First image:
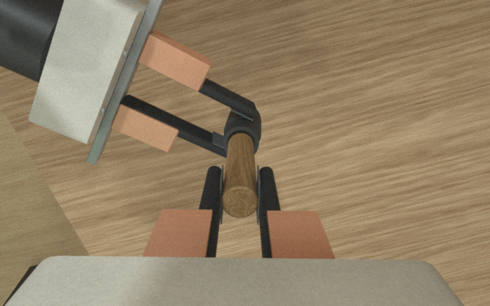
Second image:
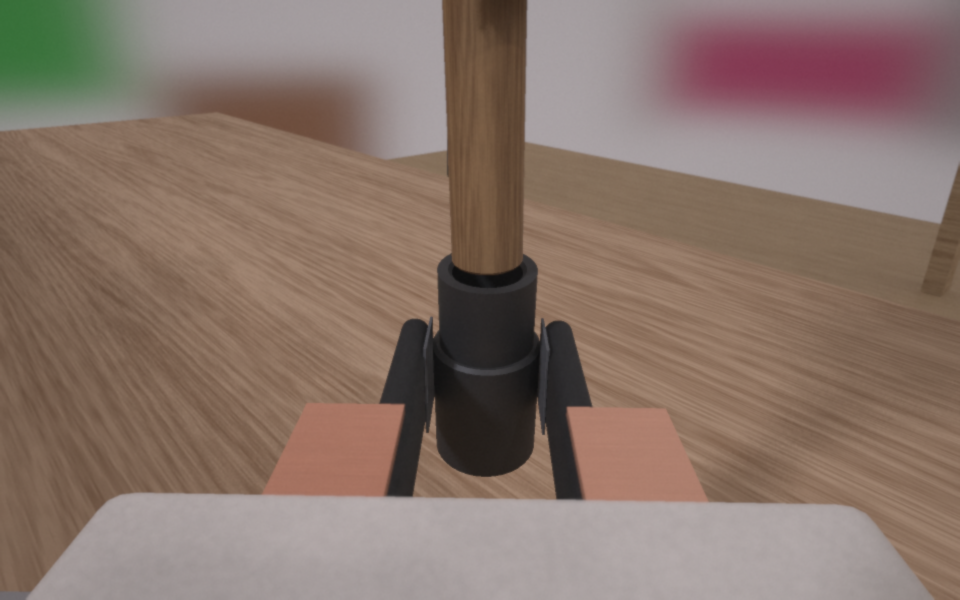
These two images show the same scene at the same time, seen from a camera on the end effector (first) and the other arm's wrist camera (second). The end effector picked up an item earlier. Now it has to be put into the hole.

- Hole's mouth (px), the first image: (240, 143)
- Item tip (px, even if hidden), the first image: (240, 144)
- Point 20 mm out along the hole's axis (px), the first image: (238, 156)
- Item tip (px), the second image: (487, 261)
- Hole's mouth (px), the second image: (487, 268)
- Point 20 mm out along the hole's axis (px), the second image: (488, 177)
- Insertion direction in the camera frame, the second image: [-0.01, 0.86, 0.51]
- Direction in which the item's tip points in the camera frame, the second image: [0.01, 0.88, 0.48]
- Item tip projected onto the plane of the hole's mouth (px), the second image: (487, 268)
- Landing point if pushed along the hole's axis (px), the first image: (240, 143)

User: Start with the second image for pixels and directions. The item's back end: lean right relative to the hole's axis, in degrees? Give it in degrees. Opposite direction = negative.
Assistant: -1

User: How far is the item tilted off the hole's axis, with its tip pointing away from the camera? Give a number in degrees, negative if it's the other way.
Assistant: -2
